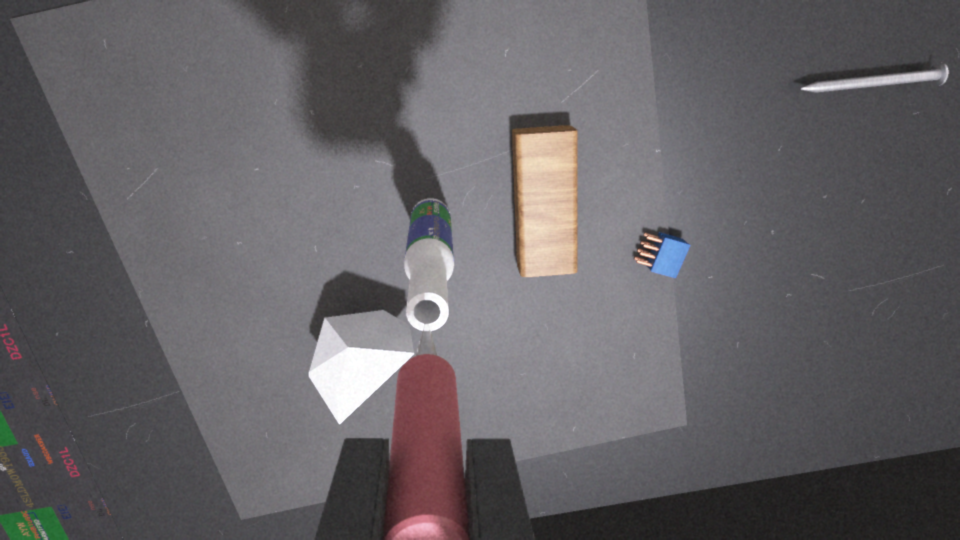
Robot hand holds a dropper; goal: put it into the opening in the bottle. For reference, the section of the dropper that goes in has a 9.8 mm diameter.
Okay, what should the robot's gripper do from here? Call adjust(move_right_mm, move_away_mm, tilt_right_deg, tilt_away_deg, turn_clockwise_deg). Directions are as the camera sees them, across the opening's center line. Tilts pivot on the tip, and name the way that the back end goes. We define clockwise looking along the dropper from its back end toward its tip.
adjust(0.0, 0.0, -1, 2, 0)
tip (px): [426, 325]
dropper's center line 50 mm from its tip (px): [426, 399]
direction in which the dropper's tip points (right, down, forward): [-0.08, -0.33, 0.94]
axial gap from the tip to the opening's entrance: 11.1 mm
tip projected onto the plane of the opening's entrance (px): [427, 312]
